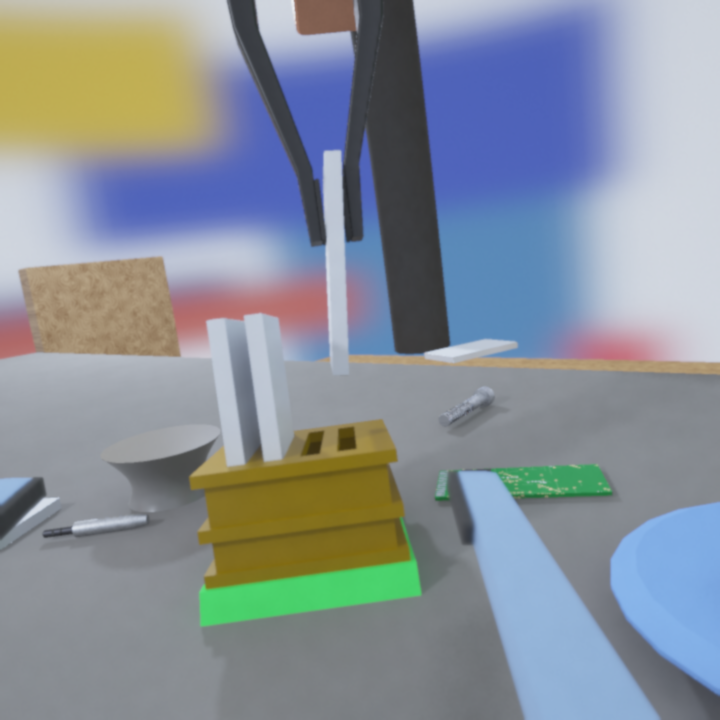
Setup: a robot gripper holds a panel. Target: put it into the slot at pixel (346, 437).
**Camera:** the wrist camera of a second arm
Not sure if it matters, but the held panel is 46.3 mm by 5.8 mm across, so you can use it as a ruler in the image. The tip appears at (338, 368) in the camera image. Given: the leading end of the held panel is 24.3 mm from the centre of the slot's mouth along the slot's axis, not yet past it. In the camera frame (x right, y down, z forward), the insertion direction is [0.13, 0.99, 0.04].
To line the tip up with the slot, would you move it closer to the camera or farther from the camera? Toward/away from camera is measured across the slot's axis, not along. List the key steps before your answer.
Tip at (338, 368), slot at (346, 437)
Gap along the axis ≈ 24.3 mm
Pushed straight in, it lands at (346, 427)
Its miss has a component of 9.5 px farther from the camera
Scale that way ≈ 0.43 px/mm
Offset = 9.5 / 0.43 = 22.1 mm
So: closer
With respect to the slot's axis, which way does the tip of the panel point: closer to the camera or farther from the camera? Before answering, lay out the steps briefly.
If it were straight, the panel would be seen about 87° from end-on
It's seen about 84° from end-on
Its rear end leans 87 - 84 = 3° closer to the camera, so its tip points farther from the camera
So: farther
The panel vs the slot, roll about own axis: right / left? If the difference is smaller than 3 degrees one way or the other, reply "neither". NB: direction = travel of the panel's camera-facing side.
neither
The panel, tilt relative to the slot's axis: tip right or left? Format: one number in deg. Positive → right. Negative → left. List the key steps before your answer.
Tip at (338, 368)
50 mm back along its center line: (334, 243)
If it were straight, that would be at (322, 245)
The difference has a component of 11.6 px right
At about 2.51 px/mm, that's 11.6 / 2.51 = 4.6 mm
Its rear end leans asin(4.6 / 50) = 5° that way, so its tip points left
So: -5
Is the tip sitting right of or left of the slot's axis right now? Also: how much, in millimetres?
right, 0.6 mm
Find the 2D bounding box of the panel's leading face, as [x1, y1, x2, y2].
[330, 362, 349, 376]
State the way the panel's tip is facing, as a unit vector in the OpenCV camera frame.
[0.03, 0.99, 0.10]
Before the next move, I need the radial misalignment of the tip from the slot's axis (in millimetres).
22.1 mm
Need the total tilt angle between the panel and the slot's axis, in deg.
6 degrees
